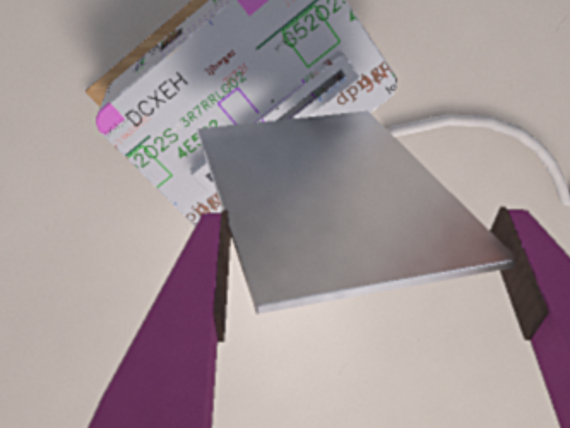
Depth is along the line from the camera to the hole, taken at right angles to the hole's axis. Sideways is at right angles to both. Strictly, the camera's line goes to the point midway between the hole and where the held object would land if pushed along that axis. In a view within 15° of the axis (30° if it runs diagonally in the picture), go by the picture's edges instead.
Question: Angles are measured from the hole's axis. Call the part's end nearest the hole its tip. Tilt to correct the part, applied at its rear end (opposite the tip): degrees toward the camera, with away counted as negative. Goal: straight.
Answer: 8°

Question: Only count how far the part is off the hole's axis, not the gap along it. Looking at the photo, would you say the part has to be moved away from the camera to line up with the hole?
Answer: Yes

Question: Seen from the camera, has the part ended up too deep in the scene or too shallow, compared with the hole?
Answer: Too shallow

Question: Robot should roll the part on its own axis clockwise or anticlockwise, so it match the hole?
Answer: anticlockwise

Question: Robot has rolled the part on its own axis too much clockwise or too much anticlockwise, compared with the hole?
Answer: clockwise

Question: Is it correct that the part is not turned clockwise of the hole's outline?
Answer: No

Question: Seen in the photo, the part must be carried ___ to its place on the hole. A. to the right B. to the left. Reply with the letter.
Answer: B

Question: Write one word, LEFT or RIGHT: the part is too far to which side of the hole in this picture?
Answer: RIGHT

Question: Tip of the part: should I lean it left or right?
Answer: Right.

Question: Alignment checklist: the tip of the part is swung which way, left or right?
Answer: left
